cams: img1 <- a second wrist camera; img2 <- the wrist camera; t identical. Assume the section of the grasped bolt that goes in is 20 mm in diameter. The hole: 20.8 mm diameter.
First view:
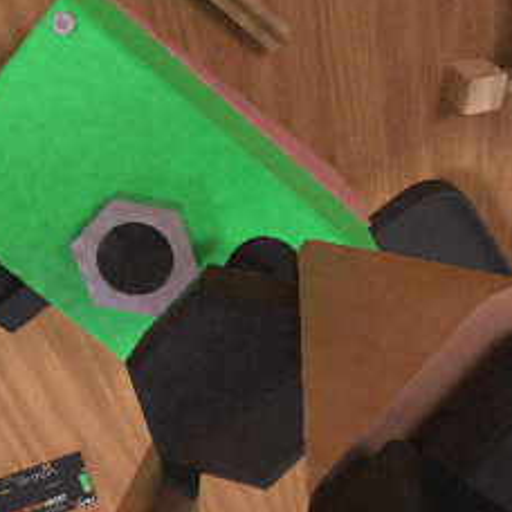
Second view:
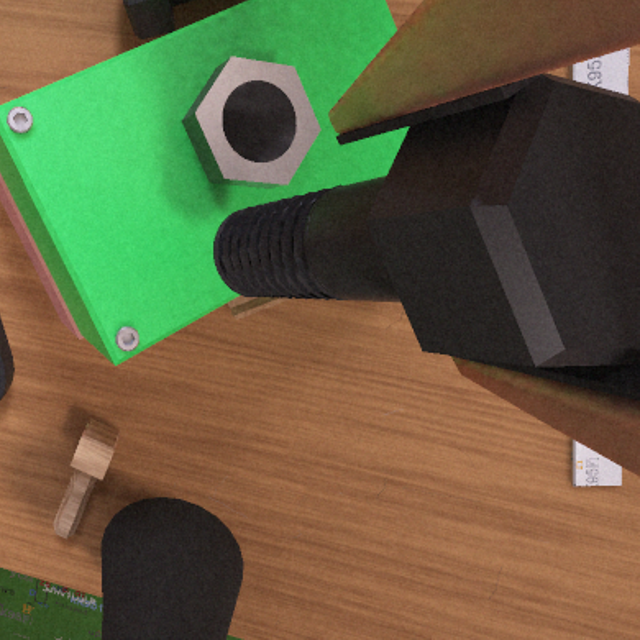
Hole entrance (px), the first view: [135, 259]
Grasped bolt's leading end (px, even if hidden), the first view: [265, 273]
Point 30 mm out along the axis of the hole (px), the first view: [114, 306]
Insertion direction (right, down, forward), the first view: [0.03, -0.24, 0.97]
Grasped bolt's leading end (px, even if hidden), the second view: [249, 252]
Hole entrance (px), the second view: [259, 121]
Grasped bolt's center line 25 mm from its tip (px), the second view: [333, 244]
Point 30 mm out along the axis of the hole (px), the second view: [336, 87]
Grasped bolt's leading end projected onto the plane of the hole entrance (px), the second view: [220, 251]
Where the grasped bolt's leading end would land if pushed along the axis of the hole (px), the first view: [264, 252]
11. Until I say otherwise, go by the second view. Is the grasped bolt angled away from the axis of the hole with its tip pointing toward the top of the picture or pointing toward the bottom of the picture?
Down
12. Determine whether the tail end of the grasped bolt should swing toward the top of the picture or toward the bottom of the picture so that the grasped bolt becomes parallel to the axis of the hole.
Down
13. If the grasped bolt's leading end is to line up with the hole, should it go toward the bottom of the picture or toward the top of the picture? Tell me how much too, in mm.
Up, 29.3 mm
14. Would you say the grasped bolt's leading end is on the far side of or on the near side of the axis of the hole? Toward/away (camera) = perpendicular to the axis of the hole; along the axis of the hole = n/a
Near side
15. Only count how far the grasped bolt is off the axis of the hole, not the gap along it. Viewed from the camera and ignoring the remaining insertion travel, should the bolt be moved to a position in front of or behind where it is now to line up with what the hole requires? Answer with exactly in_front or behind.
behind
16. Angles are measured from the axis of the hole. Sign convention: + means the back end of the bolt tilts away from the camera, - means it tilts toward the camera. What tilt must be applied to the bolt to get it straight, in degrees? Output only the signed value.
-7
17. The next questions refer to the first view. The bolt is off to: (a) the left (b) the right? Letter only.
b
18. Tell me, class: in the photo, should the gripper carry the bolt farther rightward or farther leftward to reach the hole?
It should carry it farther leftward.
